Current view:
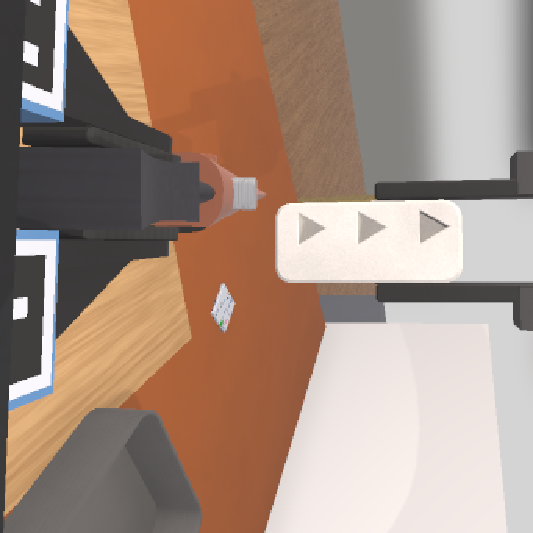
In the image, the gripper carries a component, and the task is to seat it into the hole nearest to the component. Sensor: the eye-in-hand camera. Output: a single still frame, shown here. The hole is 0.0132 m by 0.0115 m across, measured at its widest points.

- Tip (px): (242, 194)
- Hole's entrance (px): (306, 228)
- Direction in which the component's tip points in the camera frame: [0.01, -0.05, 1.00]
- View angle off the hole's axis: 14°
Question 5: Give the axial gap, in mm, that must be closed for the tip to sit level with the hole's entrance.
Unclear when looking along the axis: probably 52 to 74 mm. A side view would help.
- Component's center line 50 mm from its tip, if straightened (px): (146, 169)
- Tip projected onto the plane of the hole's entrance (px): (300, 208)
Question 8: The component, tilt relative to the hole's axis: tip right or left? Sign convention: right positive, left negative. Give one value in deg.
-8
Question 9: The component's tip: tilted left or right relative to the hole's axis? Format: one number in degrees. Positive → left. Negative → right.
+8
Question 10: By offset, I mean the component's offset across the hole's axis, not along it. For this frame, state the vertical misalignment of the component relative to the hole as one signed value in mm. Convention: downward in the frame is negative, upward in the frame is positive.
+8.3 mm
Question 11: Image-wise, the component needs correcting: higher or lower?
Lower
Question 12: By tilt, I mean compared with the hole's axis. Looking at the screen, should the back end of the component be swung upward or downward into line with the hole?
upward
